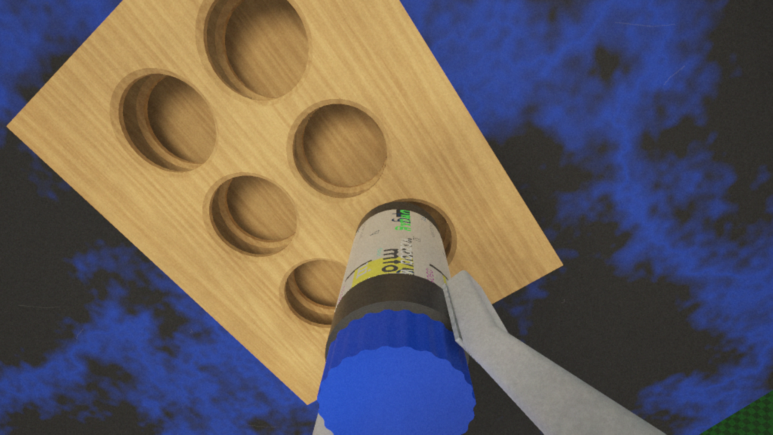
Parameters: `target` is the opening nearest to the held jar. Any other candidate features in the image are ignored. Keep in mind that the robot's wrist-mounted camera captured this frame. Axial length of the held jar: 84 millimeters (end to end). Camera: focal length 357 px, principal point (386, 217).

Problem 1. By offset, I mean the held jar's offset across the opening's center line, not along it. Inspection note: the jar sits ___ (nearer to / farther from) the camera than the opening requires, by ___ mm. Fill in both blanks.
Nearer to, 2.6 mm

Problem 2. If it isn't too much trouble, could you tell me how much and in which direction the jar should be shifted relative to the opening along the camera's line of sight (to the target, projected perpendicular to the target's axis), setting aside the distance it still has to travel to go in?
2.6 mm away from the camera
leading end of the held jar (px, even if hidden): (397, 239)
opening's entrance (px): (408, 243)
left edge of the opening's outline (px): (365, 245)
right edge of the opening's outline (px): (452, 242)
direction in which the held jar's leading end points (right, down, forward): [0.04, -0.39, 0.92]
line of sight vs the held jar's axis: 26°
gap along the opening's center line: 0.5 mm
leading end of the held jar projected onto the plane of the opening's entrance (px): (397, 239)
